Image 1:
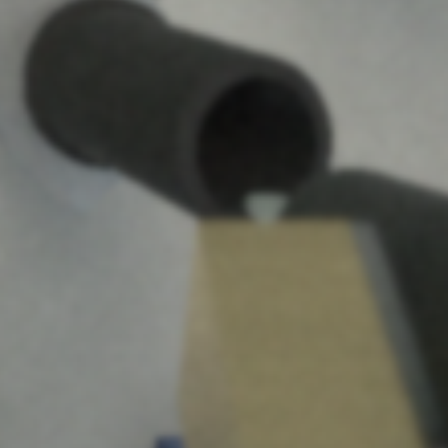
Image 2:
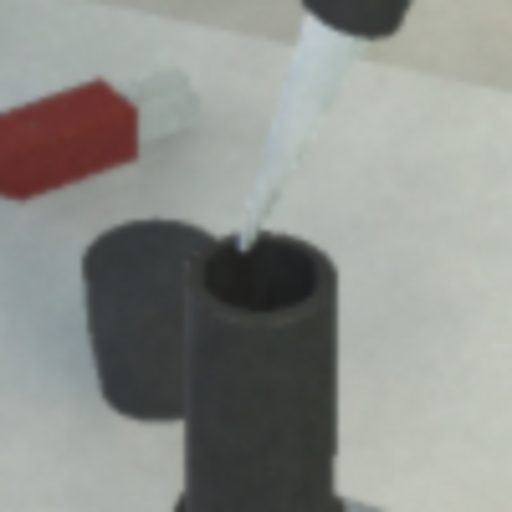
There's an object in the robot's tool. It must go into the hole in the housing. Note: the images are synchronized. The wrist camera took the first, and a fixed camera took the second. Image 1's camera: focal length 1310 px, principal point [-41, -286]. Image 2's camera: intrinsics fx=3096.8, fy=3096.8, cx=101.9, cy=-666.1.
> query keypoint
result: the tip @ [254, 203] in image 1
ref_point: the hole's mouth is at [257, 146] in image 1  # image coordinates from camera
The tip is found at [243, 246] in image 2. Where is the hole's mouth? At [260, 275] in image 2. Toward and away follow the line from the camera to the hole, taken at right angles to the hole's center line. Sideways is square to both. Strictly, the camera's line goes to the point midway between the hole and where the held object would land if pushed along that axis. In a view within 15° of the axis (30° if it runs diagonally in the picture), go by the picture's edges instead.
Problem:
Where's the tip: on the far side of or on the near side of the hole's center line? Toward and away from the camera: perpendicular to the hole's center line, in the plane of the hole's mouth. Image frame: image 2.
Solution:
far side
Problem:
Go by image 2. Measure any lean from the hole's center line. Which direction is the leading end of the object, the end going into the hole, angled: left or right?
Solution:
left
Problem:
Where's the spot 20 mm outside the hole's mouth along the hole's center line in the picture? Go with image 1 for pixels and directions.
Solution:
[353, 189]
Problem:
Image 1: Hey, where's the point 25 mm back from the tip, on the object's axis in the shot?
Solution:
[306, 232]
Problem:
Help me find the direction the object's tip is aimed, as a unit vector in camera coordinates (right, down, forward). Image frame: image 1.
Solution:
[0.00, 0.24, 0.97]
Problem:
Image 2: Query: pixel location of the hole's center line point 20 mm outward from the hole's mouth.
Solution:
[260, 156]
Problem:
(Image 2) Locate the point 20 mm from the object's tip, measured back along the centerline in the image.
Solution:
[290, 136]
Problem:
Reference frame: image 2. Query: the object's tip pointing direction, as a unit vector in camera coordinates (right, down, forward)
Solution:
[-0.33, 0.89, 0.30]
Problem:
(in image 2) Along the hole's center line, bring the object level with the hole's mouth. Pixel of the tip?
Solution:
[243, 249]
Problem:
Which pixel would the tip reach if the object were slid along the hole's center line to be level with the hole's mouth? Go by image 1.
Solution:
[252, 202]
